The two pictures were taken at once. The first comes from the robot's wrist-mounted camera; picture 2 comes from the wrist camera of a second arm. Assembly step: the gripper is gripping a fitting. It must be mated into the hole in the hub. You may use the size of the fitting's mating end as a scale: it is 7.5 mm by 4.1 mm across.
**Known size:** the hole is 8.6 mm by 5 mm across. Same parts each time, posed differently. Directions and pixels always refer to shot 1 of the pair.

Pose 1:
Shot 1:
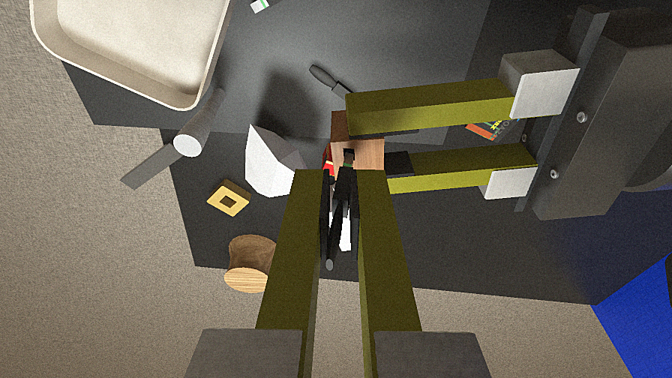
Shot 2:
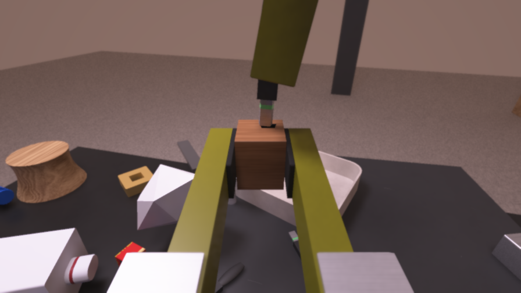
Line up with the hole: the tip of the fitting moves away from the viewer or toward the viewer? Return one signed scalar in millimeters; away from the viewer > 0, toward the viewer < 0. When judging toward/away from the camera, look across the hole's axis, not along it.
-2
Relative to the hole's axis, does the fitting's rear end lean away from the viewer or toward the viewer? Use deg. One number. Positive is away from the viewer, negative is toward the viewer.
-3
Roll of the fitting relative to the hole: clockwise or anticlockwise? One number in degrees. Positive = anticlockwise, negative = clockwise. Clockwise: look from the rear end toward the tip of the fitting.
-5
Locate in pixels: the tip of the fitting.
(349, 158)
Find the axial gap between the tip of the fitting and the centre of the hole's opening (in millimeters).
1 mm

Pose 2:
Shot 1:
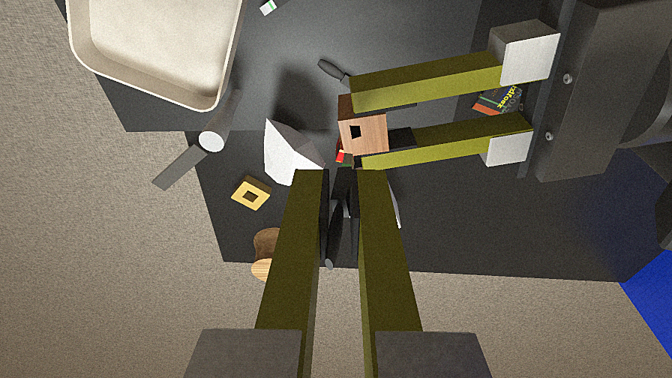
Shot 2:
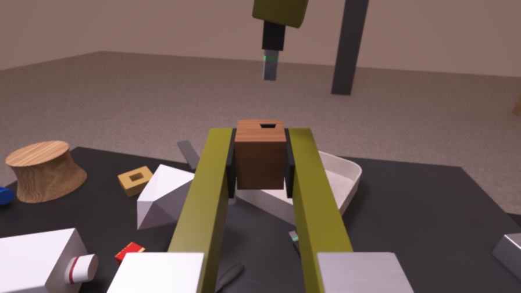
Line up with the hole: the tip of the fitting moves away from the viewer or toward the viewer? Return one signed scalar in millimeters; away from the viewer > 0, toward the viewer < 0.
0
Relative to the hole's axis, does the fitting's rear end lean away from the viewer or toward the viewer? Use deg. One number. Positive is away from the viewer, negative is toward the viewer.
-4
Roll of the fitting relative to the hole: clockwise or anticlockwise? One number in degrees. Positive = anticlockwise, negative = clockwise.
1
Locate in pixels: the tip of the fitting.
(349, 158)
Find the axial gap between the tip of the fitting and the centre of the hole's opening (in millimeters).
24 mm

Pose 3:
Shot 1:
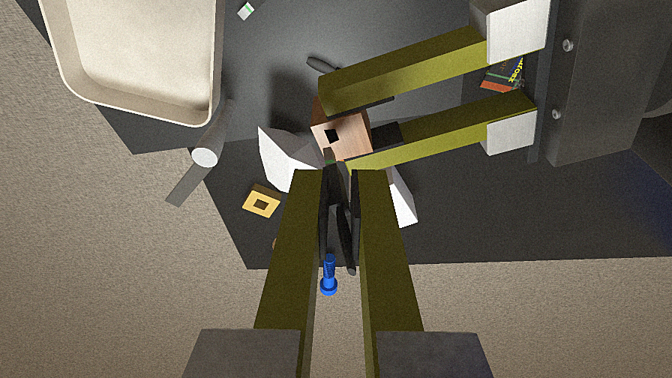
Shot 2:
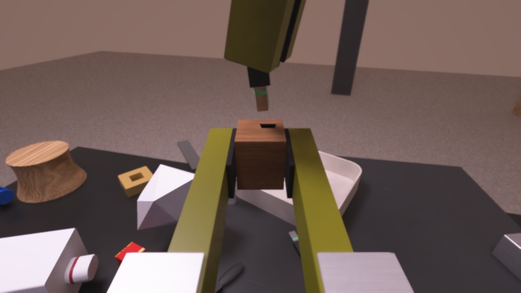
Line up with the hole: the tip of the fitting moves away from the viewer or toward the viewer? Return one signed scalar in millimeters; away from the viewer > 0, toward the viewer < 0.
-4
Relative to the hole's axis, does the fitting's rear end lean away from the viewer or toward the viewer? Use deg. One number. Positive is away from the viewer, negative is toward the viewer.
4
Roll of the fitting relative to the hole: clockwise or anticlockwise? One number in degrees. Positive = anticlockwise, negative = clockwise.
2
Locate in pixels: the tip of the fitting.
(329, 151)
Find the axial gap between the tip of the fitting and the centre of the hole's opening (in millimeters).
9 mm

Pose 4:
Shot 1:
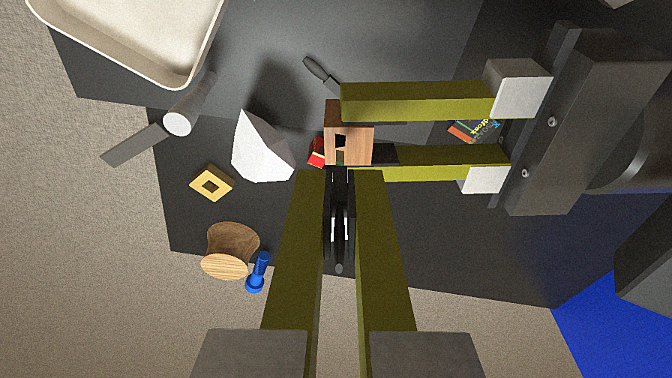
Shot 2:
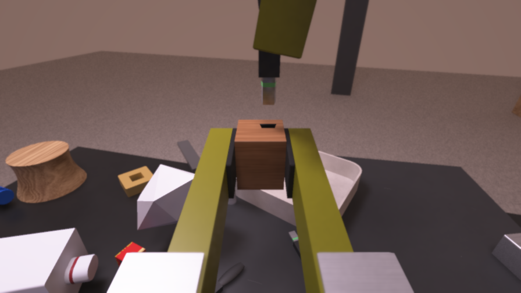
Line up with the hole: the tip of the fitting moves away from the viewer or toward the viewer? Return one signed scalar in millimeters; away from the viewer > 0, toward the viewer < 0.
0
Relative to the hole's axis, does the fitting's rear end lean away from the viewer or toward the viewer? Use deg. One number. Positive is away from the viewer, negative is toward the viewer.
0
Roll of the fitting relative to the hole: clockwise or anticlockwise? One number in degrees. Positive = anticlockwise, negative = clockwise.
0
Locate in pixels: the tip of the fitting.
(340, 155)
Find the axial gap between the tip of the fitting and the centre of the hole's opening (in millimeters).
13 mm

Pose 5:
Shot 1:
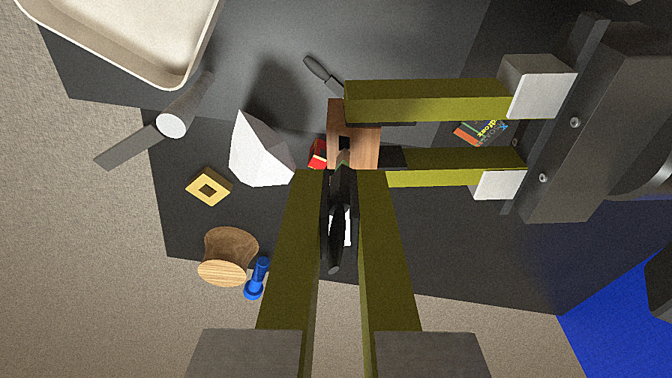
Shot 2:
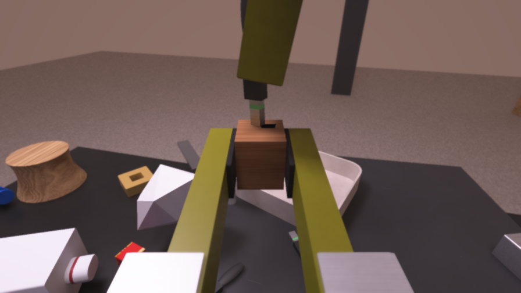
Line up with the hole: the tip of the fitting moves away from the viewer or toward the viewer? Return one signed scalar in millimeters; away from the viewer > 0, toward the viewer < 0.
-6
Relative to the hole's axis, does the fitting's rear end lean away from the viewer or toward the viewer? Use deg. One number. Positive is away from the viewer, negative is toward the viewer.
3
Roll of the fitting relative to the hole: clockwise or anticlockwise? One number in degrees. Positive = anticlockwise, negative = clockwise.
-30
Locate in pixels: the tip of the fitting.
(343, 153)
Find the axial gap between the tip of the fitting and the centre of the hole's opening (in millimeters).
1 mm

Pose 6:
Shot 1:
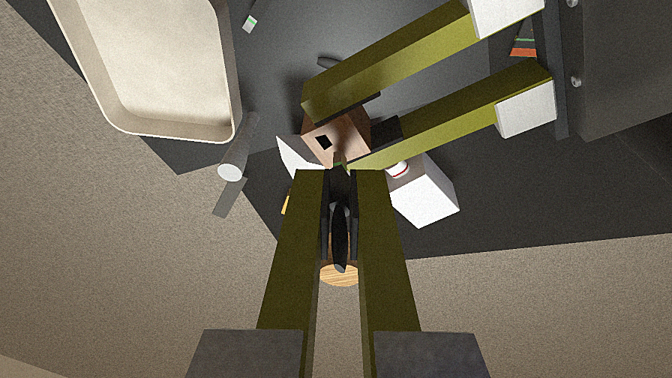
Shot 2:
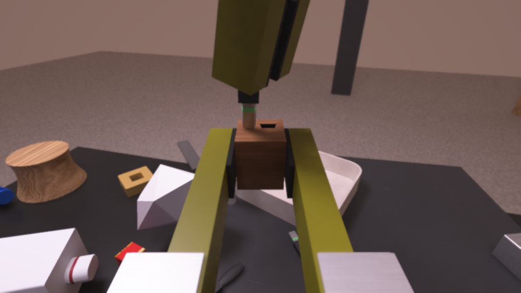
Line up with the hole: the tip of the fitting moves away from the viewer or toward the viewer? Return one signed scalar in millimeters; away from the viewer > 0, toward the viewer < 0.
-7
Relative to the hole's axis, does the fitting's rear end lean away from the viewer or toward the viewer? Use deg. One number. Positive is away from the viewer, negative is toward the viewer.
-3
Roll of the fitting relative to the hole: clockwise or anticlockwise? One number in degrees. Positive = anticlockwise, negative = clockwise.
-1
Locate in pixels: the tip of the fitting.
(340, 155)
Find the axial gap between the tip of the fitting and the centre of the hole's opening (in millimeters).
1 mm
